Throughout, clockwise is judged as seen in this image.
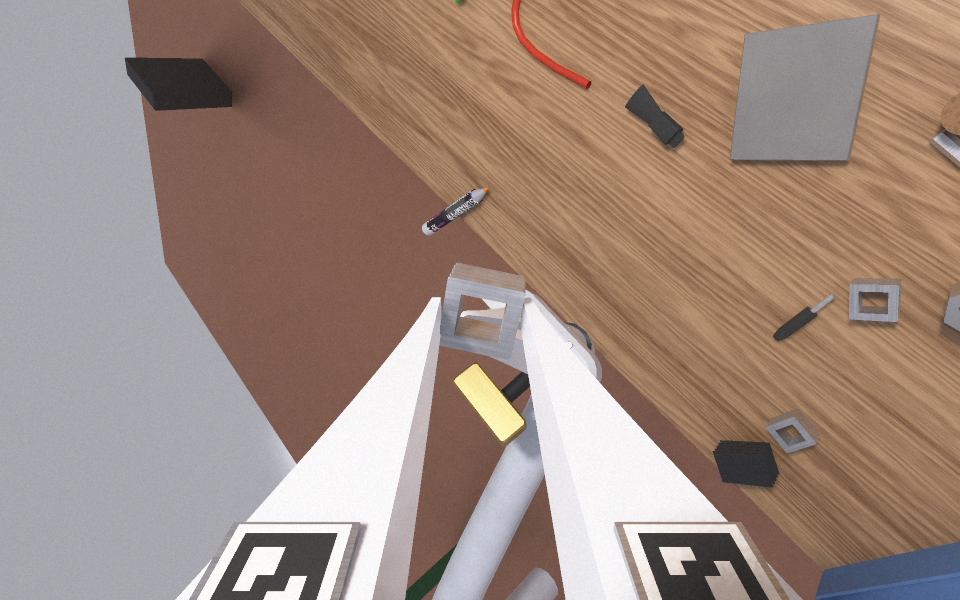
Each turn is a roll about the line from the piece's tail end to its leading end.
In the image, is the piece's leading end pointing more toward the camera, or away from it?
away

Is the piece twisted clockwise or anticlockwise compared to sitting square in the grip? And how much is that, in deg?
10.0° clockwise
